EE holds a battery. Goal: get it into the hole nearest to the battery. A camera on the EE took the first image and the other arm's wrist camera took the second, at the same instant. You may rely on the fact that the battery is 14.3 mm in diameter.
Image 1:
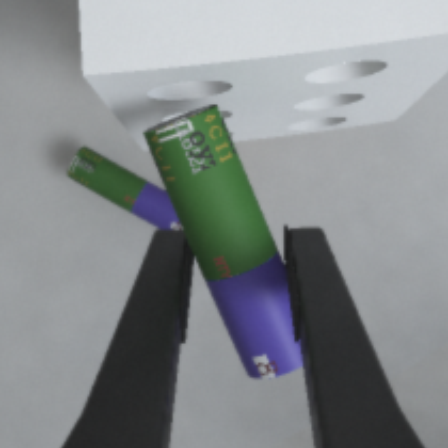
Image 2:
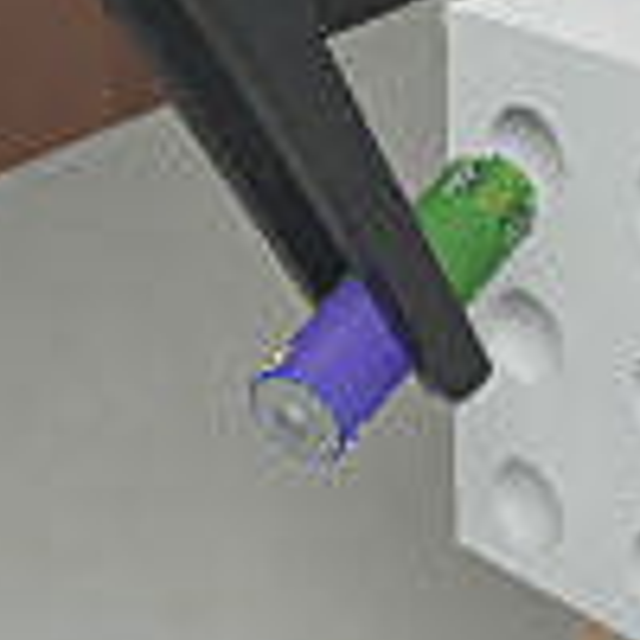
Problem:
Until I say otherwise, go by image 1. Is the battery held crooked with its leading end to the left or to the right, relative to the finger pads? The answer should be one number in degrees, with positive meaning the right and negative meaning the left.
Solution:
-21
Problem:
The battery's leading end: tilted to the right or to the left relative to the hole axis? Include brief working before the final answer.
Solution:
Leading end at (179, 117)
50 mm back along its center line: (283, 360)
If it were straight, that would be at (211, 396)
The difference has a component of 78.6 px to the right
At about 5.73 px/mm, that's 78.6 / 5.73 = 13.7 mm
Its back end leans asin(13.7 / 50) = 16° that way, so its leading end points to the left
=> left
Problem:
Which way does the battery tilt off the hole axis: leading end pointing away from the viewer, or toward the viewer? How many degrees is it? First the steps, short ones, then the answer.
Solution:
If it were straight, the battery would be seen about 80° from end-on
It's seen about 93° from end-on
Its back end leans 93 - 80 = 13° away from the viewer, so its leading end points toward the viewer
=> 13° toward
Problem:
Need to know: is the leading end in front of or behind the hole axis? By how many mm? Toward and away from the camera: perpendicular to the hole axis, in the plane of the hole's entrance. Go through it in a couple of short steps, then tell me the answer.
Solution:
Image 1: leading end at (179, 117), hole at (189, 90)
Image 2: leading end at (494, 192), hole at (526, 158)
Let g be the gap along the axis, d the offset away from image 1's camera, and s the offset to the right in image 1
s ≈ -2.3 mm
In image 1 it looks 4.6 mm out along the axis: 0.98 g + 0.21 d = 4.6
In image 2 it looks 2.8 mm across the axis (down is positive): 0.85 d + 0.53 s = 2.8
Solving: g = 3.7 mm, d = 4.7 mm
=> 4.7 mm behind
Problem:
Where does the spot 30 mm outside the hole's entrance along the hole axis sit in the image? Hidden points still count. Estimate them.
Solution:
(208, 262)
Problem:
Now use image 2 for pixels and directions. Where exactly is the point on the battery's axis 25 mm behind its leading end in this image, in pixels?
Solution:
(399, 300)
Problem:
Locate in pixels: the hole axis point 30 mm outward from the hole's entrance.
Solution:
(358, 223)
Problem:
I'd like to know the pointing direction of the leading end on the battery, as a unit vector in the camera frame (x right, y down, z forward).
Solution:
[0.55, -0.61, 0.57]
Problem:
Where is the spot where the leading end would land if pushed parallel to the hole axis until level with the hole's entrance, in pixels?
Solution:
(513, 184)
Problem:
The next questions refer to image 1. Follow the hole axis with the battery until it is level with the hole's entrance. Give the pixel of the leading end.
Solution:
(177, 97)
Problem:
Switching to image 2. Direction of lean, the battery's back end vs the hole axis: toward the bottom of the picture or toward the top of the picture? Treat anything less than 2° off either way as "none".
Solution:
down
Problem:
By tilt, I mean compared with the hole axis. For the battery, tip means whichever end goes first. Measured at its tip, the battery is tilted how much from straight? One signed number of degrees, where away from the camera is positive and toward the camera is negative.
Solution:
+7°
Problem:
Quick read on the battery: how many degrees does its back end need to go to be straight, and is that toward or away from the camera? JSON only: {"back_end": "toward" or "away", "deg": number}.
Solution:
{"back_end": "away", "deg": 7}
